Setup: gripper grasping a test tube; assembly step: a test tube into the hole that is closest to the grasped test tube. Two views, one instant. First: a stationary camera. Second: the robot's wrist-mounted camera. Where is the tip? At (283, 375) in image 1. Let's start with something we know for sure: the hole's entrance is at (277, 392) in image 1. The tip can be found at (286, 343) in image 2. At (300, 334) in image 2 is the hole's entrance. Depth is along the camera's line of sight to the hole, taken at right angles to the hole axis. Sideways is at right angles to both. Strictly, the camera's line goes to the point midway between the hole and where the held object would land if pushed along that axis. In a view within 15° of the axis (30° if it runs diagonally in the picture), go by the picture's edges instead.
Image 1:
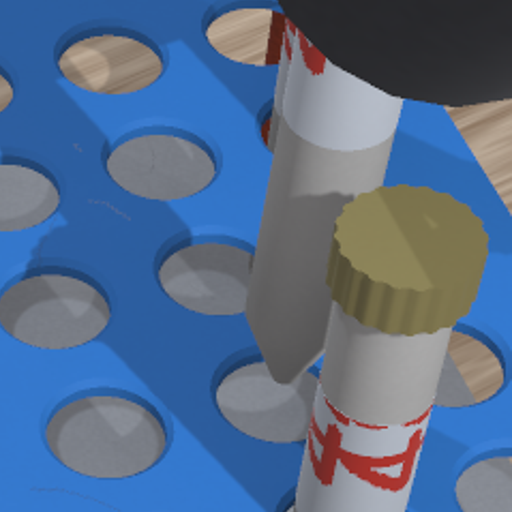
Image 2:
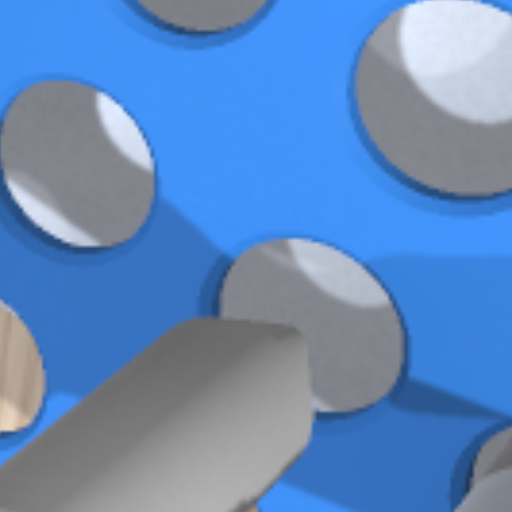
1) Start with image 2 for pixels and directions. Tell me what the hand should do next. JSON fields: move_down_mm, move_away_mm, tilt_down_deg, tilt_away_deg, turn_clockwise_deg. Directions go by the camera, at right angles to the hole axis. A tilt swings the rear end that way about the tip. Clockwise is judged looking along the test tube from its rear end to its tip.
{"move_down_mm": 0.2, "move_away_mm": 0.4, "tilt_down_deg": 0, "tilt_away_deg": 1, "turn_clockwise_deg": 0}
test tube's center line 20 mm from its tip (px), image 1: (309, 253)
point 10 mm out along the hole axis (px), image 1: (287, 334)
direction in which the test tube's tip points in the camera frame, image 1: [0.04, 0.64, 0.77]
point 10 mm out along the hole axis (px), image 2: (242, 387)
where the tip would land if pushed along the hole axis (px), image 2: (302, 329)
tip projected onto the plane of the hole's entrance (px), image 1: (280, 391)
